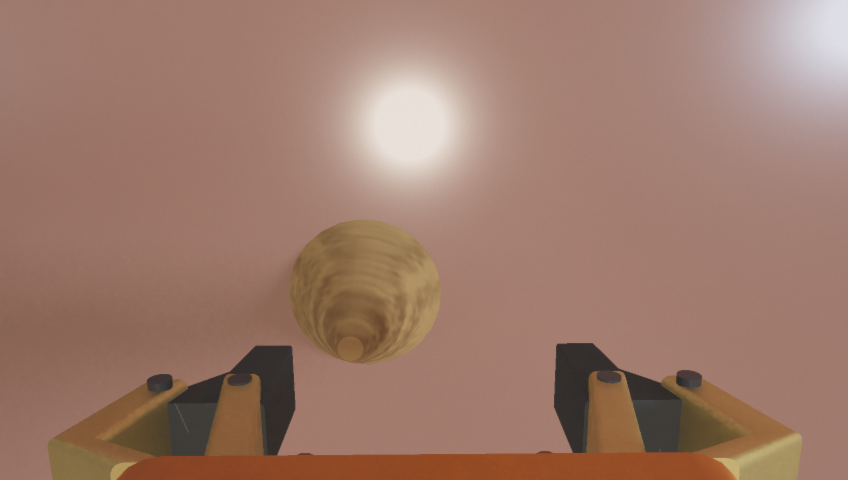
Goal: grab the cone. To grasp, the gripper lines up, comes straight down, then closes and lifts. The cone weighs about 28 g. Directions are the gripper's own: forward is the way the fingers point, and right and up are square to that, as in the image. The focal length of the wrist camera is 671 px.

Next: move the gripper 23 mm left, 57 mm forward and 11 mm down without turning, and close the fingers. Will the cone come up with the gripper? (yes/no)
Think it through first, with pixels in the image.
Open fingertips: (256, 331) and (445, 329)
Their height above the table: 36 mm
Way in: clear.
The fingers overlap it by 15 mm from their tips.
Width at the pads: 21 mm
Once gripped, the pads press on it about 25° from head-on.
Weight: about 28 g
Center of mass: (361, 307), 0 mm horizontally from the middle of where it's gripped
The pads can hold that.
Answer: yes
